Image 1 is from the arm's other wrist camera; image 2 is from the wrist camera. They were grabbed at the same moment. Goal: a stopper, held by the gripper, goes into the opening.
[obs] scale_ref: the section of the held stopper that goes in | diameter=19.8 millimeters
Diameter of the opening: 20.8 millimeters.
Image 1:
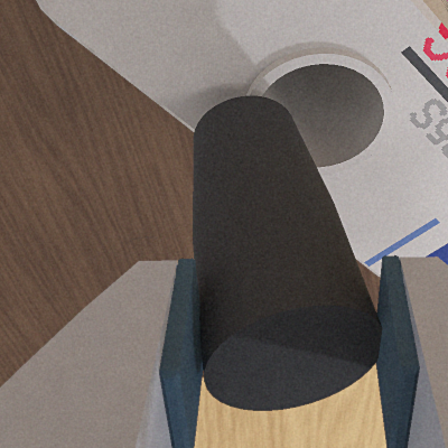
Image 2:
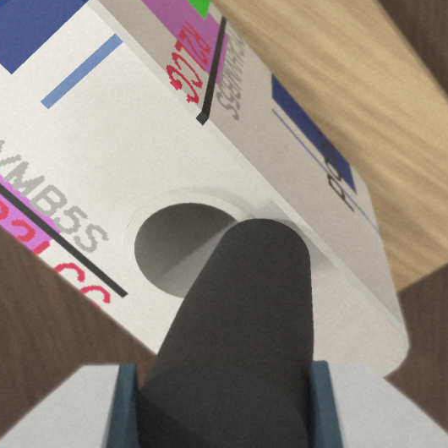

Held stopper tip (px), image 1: [244, 135]
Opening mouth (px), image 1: [319, 118]
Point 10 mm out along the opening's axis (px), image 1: [327, 159]
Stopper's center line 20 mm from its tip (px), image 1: [267, 234]
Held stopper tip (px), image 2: [263, 259]
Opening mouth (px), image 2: [193, 253]
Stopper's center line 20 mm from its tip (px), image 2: [243, 334]
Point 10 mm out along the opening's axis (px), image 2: [187, 289]
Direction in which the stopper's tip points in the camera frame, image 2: [0.17, -0.44, 0.88]
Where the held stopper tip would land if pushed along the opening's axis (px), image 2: [263, 251]
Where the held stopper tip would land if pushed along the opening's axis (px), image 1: [244, 125]
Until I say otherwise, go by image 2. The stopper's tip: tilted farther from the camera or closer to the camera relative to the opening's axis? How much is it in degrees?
3° farther
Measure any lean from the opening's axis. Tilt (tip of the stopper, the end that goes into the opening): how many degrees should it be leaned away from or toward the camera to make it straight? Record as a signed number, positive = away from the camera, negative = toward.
-3°
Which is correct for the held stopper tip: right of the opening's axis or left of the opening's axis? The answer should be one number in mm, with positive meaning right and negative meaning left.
12.0
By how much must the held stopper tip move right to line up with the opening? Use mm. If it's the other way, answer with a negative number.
-12.0
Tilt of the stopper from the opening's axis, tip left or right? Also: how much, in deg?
8° right
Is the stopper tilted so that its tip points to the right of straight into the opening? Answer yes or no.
yes
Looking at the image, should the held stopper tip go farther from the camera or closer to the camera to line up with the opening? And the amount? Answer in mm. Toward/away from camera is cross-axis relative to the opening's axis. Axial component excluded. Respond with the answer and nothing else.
1.7 mm farther
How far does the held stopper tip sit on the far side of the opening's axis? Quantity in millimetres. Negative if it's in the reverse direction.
-1.7
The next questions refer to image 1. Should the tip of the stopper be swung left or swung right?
It should be swung right.
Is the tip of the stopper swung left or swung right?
It's swung left.
